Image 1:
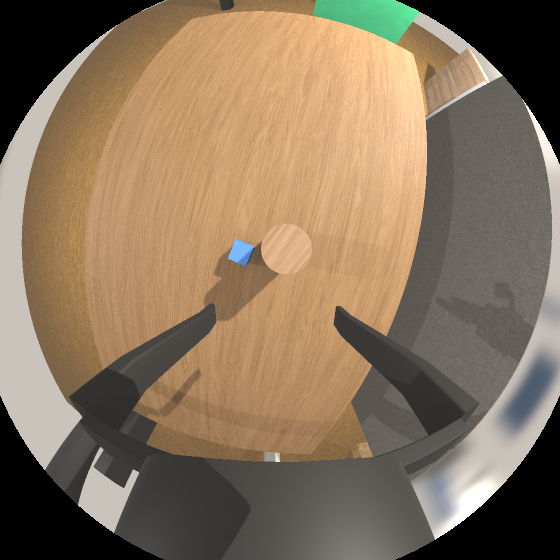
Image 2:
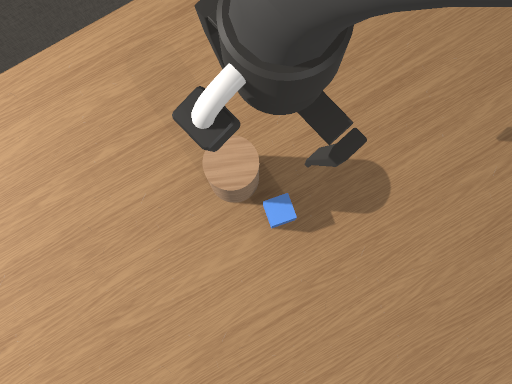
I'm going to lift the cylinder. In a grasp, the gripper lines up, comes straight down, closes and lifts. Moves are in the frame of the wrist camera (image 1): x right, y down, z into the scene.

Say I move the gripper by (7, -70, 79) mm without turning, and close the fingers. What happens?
It's held firmly, and lifts cleanly.

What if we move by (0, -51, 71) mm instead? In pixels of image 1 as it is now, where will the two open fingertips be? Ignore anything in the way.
(236, 258) and (317, 260)

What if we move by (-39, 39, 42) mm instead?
(197, 340) and (284, 345)

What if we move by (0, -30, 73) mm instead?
(236, 276) and (317, 278)

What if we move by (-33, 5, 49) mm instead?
(202, 308) and (290, 311)

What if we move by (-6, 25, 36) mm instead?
(223, 331) and (317, 333)

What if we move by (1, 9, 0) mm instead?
(217, 324) and (335, 326)

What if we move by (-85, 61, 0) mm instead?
(144, 367) and (230, 383)

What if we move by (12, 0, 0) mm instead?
(229, 314) and (348, 315)
